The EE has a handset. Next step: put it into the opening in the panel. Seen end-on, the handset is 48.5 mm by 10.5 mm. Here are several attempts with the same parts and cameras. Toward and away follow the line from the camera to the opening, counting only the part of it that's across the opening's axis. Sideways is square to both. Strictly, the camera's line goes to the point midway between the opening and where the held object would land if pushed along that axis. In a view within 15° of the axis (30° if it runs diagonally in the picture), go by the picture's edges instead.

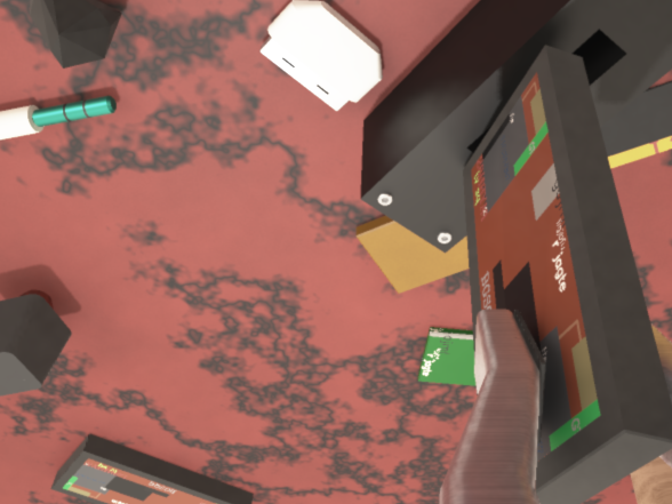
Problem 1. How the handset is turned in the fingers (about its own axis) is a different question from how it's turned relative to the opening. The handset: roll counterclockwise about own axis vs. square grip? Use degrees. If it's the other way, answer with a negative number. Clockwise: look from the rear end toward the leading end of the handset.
-19
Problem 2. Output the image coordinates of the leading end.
(517, 117)
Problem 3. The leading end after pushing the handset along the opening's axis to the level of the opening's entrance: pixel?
(515, 108)

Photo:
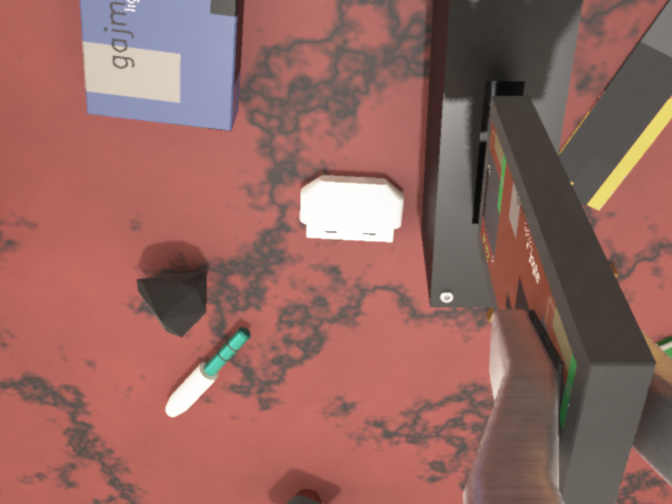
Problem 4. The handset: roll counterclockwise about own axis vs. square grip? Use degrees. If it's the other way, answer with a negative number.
0
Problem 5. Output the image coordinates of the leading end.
(501, 171)
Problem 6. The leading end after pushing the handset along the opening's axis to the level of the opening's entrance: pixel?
(496, 156)
